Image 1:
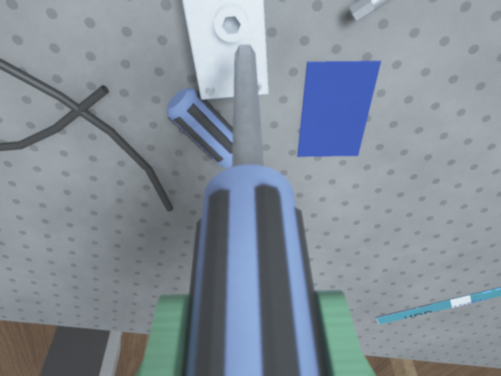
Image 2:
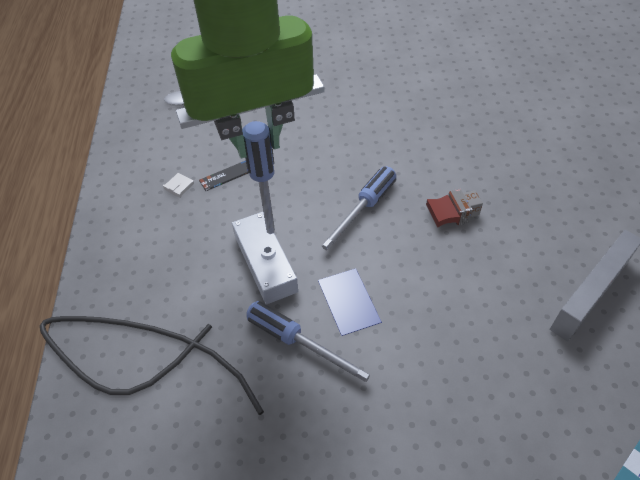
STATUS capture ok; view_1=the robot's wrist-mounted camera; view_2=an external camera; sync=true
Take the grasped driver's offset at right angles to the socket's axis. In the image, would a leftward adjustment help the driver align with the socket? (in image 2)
Yes
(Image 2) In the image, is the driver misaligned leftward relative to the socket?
No
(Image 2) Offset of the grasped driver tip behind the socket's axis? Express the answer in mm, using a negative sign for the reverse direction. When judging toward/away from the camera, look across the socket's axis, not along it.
0.6
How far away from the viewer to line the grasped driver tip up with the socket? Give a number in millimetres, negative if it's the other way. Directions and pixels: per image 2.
-0.6
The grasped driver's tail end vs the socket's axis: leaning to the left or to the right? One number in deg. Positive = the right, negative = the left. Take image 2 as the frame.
0
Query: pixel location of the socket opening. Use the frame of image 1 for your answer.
[231, 25]
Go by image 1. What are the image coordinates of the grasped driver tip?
[245, 52]
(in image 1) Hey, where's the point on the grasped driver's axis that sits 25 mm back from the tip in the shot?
[245, 84]
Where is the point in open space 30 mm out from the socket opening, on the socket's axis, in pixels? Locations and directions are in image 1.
[230, 54]
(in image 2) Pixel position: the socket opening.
[267, 249]
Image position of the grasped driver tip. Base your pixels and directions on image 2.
[270, 231]
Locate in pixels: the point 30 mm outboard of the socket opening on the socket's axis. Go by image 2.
[264, 231]
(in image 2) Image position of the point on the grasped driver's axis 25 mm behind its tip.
[268, 214]
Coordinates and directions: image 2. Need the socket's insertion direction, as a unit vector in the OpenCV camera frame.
[0.03, 0.61, 0.79]
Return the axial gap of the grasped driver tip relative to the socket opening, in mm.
27.5
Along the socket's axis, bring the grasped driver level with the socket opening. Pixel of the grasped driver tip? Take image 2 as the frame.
[273, 248]
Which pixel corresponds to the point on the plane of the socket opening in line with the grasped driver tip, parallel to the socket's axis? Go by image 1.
[244, 26]
